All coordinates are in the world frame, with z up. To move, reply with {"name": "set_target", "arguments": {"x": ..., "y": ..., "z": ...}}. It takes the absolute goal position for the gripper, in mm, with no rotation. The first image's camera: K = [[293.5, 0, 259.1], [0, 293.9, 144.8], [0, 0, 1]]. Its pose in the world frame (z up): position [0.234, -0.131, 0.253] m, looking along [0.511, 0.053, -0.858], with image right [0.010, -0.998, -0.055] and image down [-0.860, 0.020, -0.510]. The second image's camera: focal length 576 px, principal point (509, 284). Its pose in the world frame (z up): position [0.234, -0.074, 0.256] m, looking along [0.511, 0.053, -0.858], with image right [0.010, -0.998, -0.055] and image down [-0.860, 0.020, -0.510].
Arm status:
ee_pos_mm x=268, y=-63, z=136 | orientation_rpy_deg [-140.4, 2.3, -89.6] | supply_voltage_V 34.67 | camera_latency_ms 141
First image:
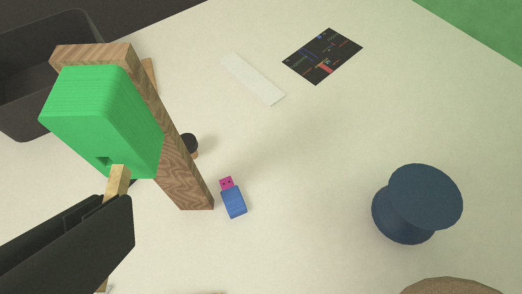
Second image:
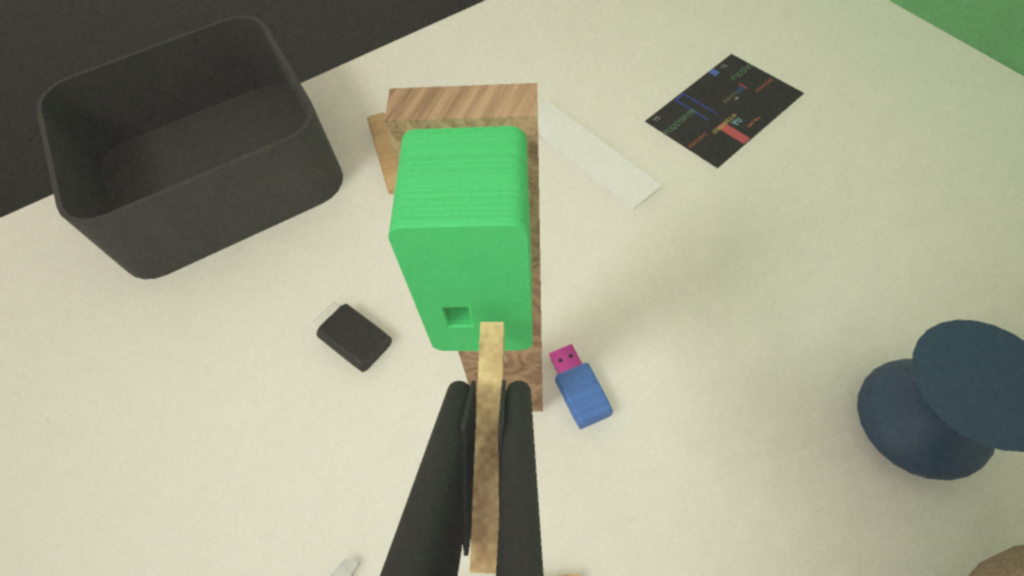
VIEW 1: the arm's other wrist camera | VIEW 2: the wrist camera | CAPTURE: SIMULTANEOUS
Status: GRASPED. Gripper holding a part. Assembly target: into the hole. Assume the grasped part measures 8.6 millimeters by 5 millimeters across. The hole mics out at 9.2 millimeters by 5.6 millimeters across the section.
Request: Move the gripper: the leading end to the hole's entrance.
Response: {"name": "set_target", "arguments": {"x": 271, "y": -55, "z": 136}}
